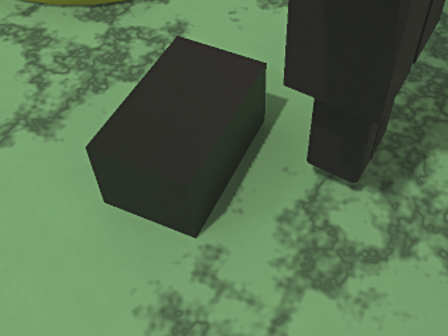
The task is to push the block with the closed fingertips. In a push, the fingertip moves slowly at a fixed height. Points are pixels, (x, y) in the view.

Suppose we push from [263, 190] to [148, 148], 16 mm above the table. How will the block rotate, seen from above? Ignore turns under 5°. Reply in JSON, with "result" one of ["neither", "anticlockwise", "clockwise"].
{"result": "clockwise"}
